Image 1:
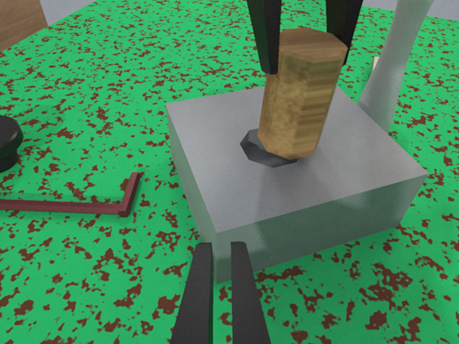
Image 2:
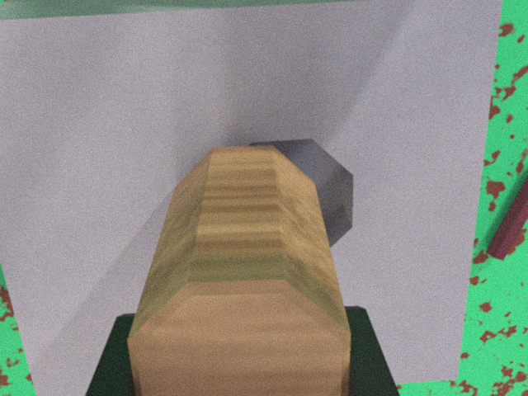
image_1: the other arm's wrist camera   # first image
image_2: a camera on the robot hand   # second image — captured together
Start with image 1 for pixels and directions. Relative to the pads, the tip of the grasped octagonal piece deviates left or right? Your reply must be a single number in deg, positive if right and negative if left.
0
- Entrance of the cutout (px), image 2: (283, 206)
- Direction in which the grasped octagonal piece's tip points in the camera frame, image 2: [-0.01, -0.41, 0.91]
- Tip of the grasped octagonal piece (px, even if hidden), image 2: (245, 208)
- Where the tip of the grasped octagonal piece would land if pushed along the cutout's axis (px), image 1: (287, 143)
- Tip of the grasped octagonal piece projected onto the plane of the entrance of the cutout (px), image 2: (245, 204)
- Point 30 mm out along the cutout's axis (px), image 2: (299, 281)
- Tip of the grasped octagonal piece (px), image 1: (287, 140)
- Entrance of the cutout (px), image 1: (271, 145)
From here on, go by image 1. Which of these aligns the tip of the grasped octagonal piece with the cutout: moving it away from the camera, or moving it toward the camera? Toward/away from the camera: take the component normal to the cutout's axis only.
Toward
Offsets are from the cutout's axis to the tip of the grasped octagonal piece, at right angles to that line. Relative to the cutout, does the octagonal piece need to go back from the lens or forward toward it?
Forward toward the lens, 3 mm.
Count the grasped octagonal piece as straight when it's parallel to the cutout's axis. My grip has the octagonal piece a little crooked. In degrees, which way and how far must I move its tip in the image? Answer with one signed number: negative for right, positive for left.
-2°
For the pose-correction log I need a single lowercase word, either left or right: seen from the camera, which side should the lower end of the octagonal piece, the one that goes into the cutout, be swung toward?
right
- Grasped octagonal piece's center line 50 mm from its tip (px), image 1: (309, 47)
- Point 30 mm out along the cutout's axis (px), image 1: (278, 95)
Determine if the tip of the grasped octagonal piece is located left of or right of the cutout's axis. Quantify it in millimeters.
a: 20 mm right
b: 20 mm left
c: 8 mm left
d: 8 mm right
d
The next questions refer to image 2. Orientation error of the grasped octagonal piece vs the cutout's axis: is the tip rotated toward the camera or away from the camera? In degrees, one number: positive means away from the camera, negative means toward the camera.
1
